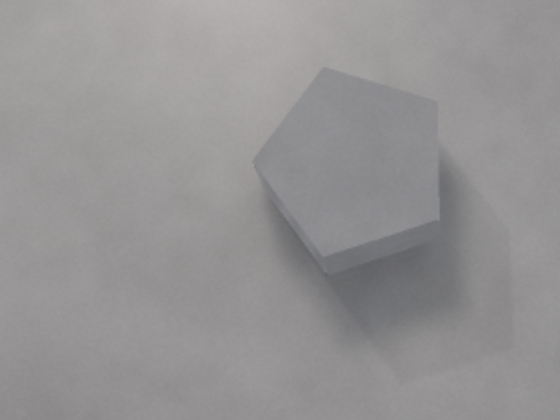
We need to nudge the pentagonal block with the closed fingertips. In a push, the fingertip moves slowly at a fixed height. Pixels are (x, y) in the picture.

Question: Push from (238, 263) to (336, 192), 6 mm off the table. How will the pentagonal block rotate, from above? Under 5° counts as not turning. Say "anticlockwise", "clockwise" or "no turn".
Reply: no turn
